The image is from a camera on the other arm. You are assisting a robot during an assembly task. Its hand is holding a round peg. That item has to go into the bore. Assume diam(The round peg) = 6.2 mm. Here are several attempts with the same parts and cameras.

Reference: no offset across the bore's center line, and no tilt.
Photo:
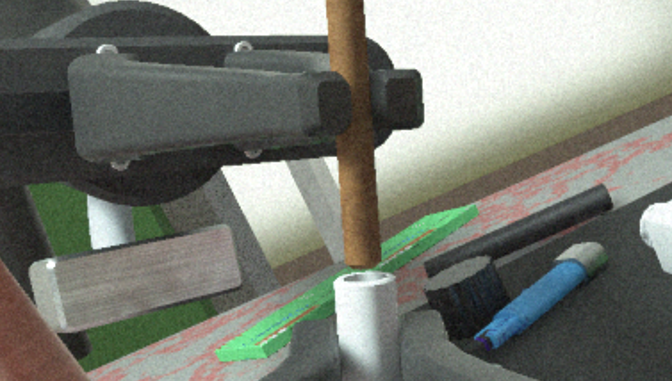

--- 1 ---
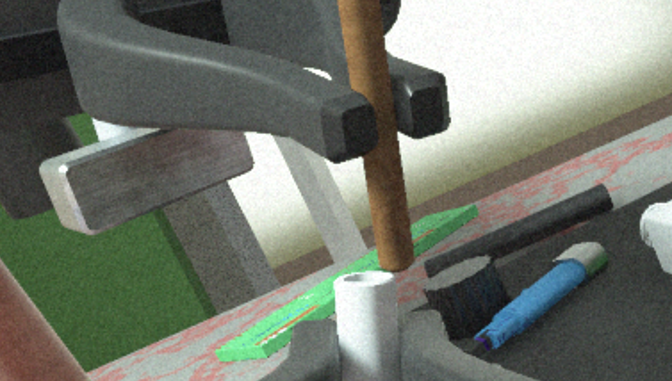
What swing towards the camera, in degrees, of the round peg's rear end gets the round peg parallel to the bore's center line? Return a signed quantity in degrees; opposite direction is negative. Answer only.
-16
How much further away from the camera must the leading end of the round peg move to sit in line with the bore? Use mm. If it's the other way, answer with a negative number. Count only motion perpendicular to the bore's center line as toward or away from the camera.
-0.1
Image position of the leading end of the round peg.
(397, 266)
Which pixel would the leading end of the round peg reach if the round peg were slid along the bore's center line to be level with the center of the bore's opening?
(398, 274)

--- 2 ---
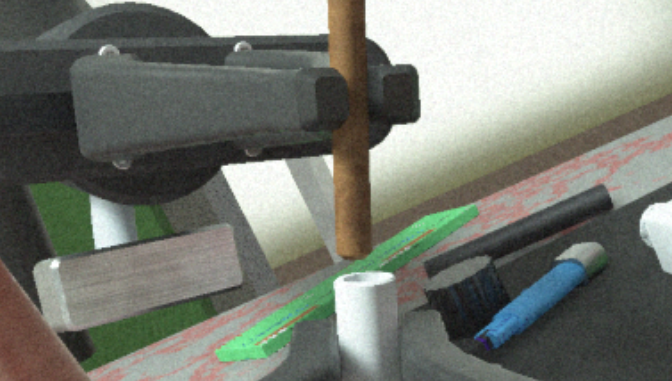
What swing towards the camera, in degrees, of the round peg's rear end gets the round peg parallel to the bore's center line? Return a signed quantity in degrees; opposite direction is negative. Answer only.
-1
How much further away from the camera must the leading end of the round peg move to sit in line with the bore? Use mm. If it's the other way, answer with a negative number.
-4.1
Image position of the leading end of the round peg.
(354, 258)
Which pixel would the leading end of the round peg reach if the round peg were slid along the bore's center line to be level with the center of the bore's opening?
(355, 273)
